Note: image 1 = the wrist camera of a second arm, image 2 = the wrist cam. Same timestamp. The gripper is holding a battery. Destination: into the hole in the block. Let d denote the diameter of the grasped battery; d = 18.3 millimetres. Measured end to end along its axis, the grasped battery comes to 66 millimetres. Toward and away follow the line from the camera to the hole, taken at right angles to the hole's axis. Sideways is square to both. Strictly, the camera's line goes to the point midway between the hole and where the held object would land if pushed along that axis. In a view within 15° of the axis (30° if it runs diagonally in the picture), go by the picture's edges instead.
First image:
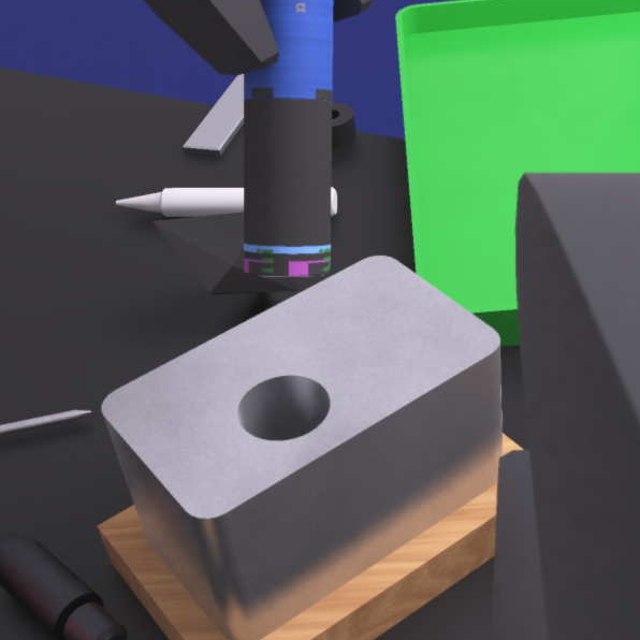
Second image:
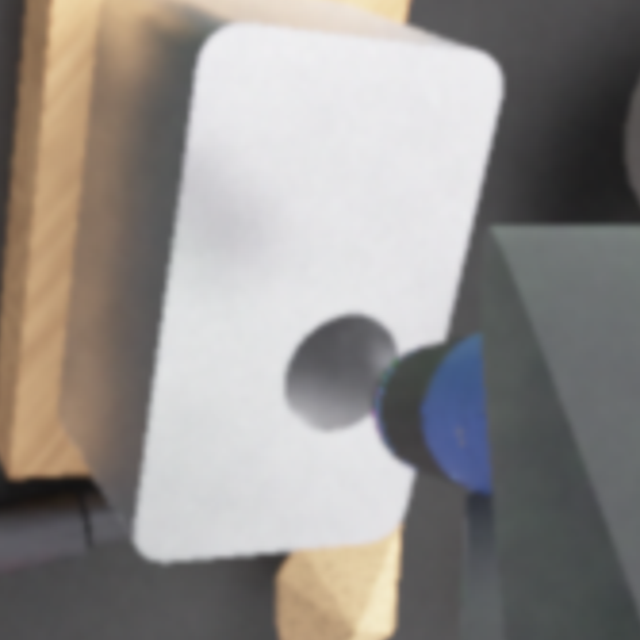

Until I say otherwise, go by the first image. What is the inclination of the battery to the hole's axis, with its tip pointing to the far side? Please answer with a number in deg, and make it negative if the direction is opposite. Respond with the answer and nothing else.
-31

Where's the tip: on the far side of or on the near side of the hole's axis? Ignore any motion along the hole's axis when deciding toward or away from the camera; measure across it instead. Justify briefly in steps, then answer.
The first image: tip at (287, 273), hole at (283, 407)
The second image: tip at (436, 409), hole at (342, 373)
Let g be the gap along the axis, d the offset away from the first image's camera, and s the offset to the right in the first image
s ≈ 6.2 mm
In the first image it looks 27.7 mm out along the axis: 0.73 g + 0.68 d - 0.01 s = 27.7
In the second image it looks 13.0 mm out along the axis: 0.6 g - 0.79 d - 0.13 s = 13.0
Solving: g = 31.8 mm, d = 6.7 mm
So: Far side

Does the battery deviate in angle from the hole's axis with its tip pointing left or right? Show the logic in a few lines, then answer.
Tip at (287, 273)
50 mm back along its center line: (288, 29)
If it were straight, that would be at (248, 56)
The difference has a component of 47.9 px right
At about 5.15 px/mm, that's 47.9 / 5.15 = 9.3 mm
Its rear end leans asin(9.3 / 50) = 11° that way, so its tip points left
So: Left

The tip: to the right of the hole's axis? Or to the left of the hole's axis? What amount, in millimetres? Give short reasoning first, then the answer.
Tip at (287, 273), hole at (283, 407)
Gap along the axis ≈ 31.7 mm
Pushed straight in, it lands at (306, 382)
Its miss has a component of 27.1 px right
Scale that way ≈ 4.38 px/mm
Offset = 27.1 / 4.38 = 6.2 mm
So: Right, 6.2 mm
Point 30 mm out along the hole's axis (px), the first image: (263, 304)
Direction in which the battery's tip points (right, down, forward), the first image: [-0.01, 0.98, 0.18]
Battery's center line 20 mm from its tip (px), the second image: (470, 411)
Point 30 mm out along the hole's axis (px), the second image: (437, 457)
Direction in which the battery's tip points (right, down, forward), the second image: [-0.11, -0.01, 0.99]
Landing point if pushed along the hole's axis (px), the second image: (334, 324)
